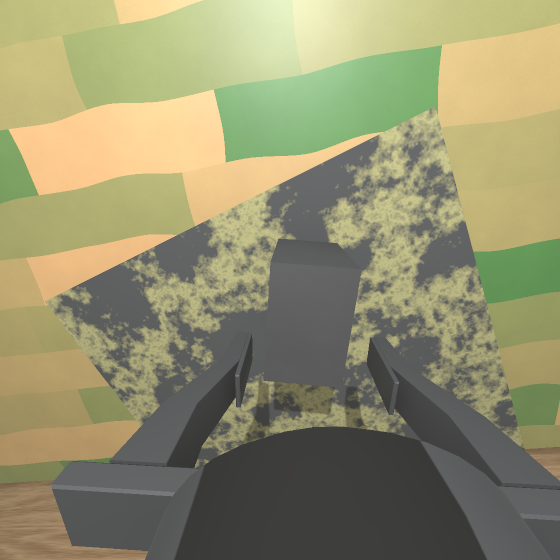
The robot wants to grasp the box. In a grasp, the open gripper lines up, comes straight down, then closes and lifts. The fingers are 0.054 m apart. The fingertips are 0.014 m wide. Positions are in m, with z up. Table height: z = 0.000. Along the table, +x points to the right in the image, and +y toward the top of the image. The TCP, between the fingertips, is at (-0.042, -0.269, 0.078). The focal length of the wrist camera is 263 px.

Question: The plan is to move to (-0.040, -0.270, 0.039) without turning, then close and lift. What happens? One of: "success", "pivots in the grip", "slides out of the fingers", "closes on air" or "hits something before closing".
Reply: success

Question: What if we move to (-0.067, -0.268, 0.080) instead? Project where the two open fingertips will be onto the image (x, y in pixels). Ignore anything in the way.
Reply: (199, 344) and (314, 349)

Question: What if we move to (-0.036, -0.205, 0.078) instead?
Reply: (263, 205) and (402, 208)

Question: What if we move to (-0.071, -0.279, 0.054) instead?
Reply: (209, 336) and (302, 339)

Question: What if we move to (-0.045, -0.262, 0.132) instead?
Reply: (211, 430) and (414, 440)

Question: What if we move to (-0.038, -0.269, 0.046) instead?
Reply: (266, 316) and (359, 320)

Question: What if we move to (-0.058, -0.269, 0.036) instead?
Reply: (237, 309) and (323, 312)

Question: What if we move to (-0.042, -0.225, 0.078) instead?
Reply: (249, 253) and (378, 256)
